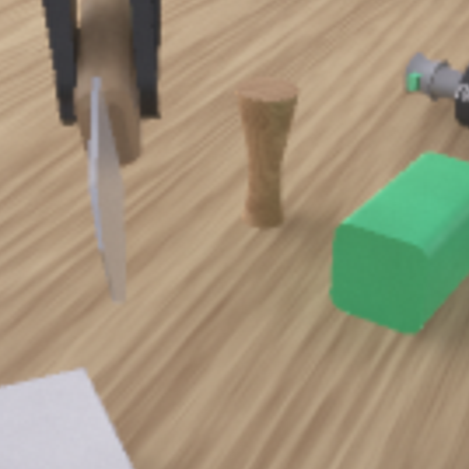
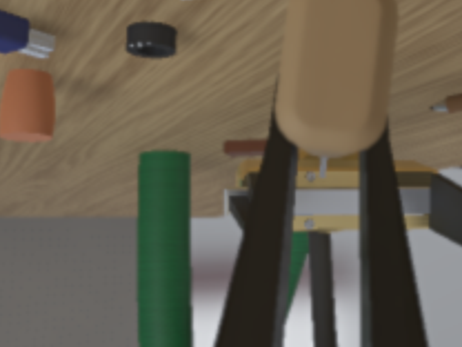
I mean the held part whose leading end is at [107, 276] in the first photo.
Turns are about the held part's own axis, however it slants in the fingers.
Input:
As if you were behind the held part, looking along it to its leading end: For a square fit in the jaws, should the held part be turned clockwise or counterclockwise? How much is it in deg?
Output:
counterclockwise, 4.9 deg

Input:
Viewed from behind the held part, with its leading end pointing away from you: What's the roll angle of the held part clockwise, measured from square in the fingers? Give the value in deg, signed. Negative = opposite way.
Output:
4.9

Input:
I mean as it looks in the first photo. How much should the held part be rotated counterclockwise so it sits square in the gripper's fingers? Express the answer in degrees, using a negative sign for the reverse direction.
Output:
-4.9

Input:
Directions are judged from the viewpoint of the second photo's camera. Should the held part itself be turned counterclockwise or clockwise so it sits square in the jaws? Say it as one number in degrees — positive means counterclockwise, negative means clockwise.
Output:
4.9
